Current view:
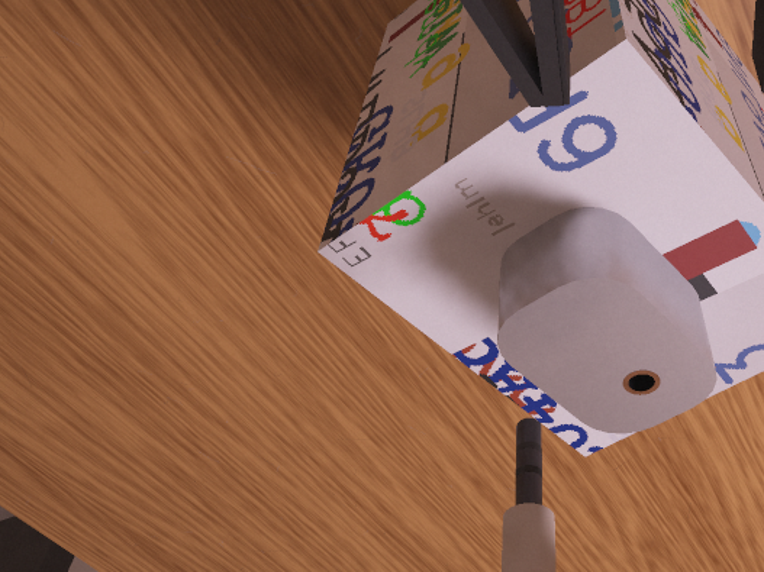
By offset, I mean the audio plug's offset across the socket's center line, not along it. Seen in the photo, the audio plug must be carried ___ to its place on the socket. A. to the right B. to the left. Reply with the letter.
A
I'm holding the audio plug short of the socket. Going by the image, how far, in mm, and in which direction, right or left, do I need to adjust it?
16.7 mm, right
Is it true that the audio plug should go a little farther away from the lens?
Yes
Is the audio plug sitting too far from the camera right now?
No
